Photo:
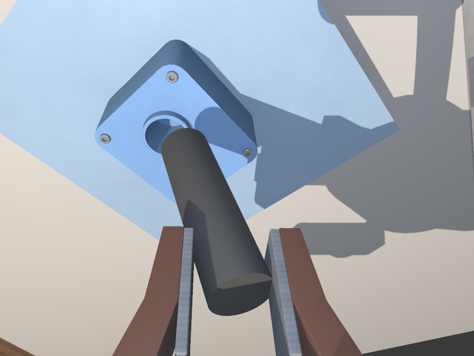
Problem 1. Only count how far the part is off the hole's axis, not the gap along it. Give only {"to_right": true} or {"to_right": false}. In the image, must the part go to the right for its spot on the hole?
{"to_right": false}
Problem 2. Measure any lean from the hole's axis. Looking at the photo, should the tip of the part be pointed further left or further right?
It should be pointed further right.
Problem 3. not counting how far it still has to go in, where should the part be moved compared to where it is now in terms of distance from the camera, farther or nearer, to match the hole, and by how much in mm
farther, 12.5 mm
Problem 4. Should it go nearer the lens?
No
